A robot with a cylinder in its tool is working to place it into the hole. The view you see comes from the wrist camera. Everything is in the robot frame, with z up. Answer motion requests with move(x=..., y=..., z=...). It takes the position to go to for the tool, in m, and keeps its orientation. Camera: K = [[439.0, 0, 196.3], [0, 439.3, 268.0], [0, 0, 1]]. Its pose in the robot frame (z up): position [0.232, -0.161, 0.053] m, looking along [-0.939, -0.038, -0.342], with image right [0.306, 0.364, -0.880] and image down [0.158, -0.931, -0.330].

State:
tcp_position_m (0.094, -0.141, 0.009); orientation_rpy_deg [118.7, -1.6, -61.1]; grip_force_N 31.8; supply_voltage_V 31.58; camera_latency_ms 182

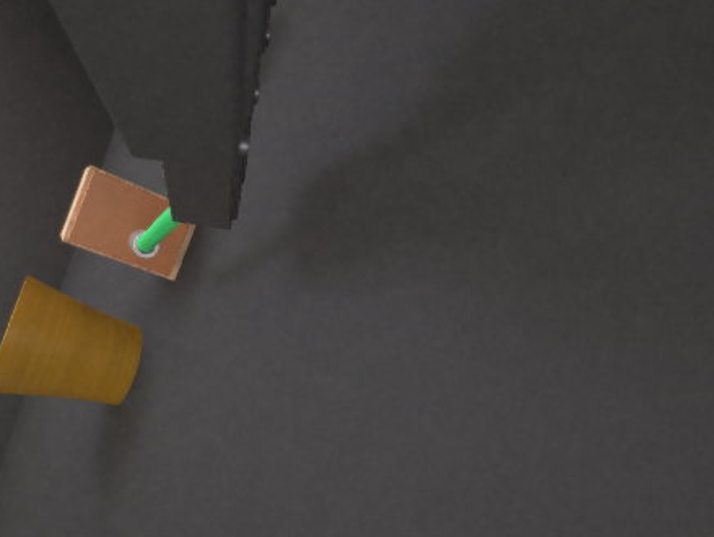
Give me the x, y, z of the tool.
(0.094, -0.141, 0.009)
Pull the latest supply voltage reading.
31.58 V
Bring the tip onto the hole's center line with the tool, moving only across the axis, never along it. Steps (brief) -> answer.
Now at (0.094, -0.141, 0.009)
Move by (0.000, 0.000, -0.004)
x: 0.094 + 0.000 = 0.094
y: -0.141 + 0.000 = -0.141
z: 0.009 - 0.004 = 0.005
=> move(x=0.094, y=-0.141, z=0.005)
